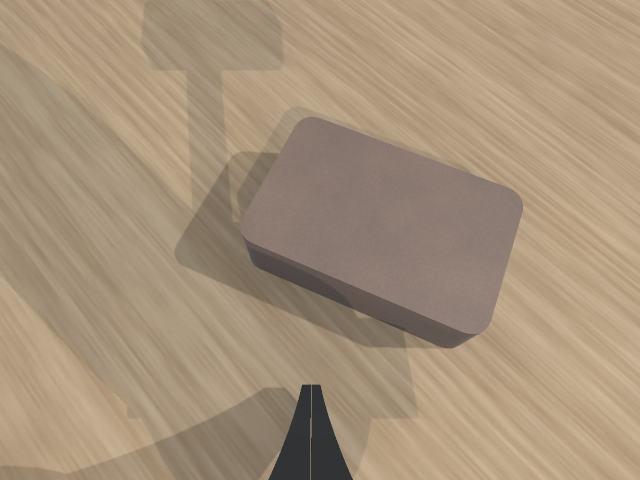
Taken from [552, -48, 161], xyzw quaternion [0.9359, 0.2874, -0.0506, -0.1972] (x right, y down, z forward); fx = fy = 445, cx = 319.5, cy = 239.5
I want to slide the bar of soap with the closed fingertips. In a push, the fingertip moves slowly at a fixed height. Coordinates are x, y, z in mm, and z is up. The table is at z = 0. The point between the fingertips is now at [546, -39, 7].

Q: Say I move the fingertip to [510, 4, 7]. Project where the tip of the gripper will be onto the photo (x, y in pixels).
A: [296, 241]

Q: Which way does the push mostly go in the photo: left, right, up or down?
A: up

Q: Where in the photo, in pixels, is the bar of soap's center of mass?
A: [378, 229]

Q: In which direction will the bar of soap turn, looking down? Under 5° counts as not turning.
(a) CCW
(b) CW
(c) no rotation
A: b
